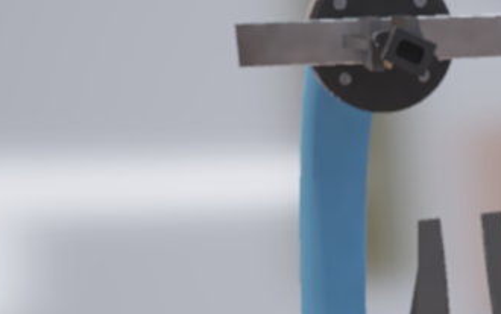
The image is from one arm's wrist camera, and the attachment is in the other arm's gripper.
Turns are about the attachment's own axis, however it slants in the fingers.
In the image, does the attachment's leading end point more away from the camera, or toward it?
toward

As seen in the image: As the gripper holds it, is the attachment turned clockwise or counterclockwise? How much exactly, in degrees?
clockwise, 26°

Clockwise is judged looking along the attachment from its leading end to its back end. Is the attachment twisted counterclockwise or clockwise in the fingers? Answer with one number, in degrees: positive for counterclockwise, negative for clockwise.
-26

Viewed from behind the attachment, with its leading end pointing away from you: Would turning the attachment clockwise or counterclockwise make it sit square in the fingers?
clockwise

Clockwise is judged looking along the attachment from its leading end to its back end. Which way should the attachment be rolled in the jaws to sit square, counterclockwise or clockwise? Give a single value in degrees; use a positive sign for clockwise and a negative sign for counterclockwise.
-26
